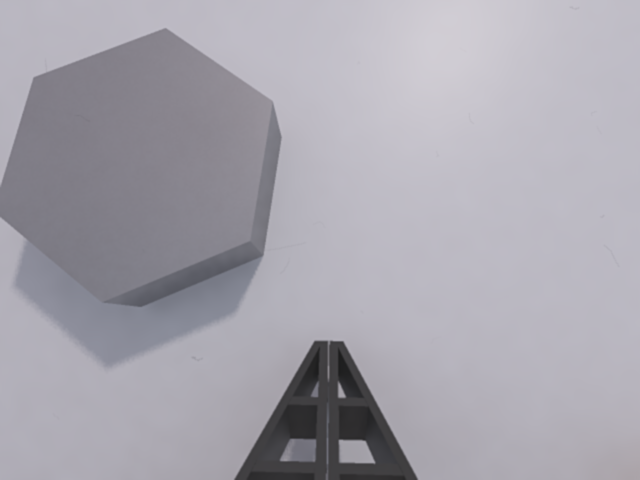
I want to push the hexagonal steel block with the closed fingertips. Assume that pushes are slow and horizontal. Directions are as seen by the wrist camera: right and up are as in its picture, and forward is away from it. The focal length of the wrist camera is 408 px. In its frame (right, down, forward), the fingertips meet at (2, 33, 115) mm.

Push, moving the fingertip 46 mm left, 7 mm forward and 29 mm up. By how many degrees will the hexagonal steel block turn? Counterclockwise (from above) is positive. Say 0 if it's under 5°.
-11

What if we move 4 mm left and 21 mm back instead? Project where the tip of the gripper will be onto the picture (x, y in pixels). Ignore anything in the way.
(312, 382)

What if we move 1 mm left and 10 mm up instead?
(323, 321)

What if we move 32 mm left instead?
(216, 356)
